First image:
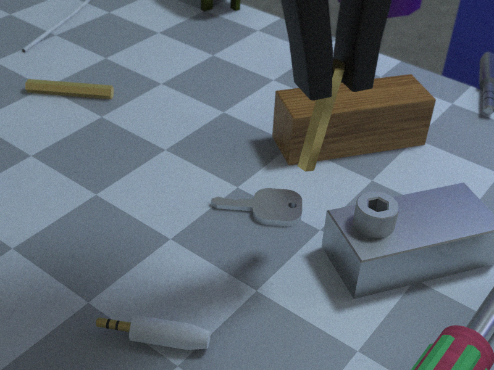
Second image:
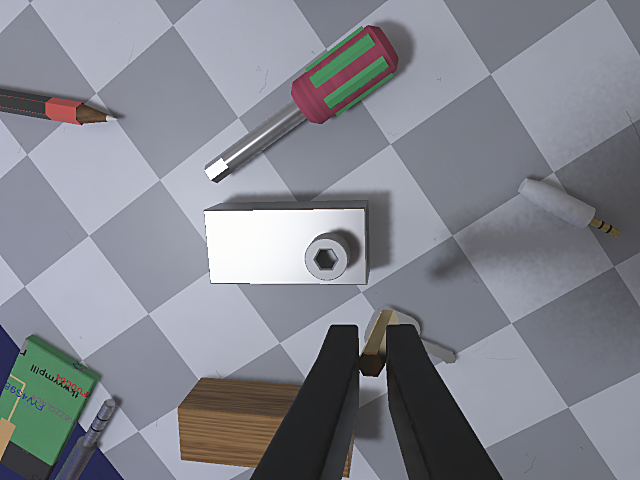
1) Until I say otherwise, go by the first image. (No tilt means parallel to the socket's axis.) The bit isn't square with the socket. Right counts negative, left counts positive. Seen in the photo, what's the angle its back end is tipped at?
-7°

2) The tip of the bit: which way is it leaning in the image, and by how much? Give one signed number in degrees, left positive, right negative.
7°

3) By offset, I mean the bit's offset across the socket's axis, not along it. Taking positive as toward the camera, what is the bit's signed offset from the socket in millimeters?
-4.8 mm

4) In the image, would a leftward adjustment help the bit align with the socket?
No

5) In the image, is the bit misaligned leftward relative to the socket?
Yes

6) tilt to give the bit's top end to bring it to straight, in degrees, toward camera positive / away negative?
-4°

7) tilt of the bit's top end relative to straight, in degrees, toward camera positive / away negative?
+4°
